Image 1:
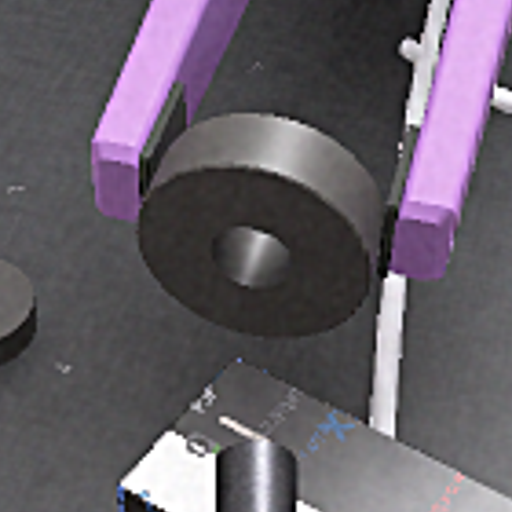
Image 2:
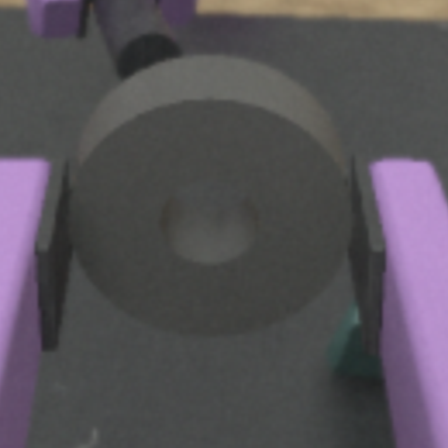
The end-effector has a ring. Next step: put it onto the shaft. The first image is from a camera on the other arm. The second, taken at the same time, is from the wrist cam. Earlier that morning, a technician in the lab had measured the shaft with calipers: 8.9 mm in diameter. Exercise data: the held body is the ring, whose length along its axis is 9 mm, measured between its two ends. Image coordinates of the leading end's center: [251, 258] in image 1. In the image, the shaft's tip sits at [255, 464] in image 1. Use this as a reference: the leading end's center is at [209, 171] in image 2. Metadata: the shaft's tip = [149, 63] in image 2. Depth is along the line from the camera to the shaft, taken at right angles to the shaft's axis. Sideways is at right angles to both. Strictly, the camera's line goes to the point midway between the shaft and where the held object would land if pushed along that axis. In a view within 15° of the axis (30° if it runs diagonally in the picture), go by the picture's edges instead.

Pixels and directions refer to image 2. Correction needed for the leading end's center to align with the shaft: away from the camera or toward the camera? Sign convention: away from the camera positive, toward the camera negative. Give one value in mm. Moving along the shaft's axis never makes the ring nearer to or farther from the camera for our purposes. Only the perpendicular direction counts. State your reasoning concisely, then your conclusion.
Image 2: leading end at [209, 171], shaft at [149, 63]
Image 1: leading end at [251, 258], shaft at [255, 464]
Let g be the gap along the axis, d the offset away from image 2's camera, and s the offset to the right in image 2
s ≈ 1.1 mm
In image 2 it looks 13.3 mm out along the axis: 0.51 g + 0.86 d - 0.01 s = 13.3
In image 1 it looks 24.6 mm out along the axis: 0.83 g - 0.52 d + 0.21 s = 24.6
Solving: g = 28.5 mm, d = -1.4 mm
=> 1.4

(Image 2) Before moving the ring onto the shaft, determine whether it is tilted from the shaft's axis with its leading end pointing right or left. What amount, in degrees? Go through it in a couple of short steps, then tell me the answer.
Leading end at [209, 171]
10 mm back along its center line: [209, 227]
If it were straight, that would be at [234, 225]
The difference has a component of 23.6 px left
At about 9.87 px/mm, that's 23.6 / 9.87 = 2.4 mm
Its tail end leans asin(2.4 / 10) = 14° that way, so its leading end points right
=> 14° right

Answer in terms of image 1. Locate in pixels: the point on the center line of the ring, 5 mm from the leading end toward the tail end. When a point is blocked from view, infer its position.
[261, 229]

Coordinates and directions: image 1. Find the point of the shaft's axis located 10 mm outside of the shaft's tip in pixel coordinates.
[255, 390]

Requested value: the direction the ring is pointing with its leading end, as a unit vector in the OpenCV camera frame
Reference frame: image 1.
[-0.25, 0.73, -0.63]

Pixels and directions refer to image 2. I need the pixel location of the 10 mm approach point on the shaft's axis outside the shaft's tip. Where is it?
[166, 101]

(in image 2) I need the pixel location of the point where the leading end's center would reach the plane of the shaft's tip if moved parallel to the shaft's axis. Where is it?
[154, 52]

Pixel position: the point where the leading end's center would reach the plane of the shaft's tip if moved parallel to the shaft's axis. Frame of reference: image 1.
[250, 455]
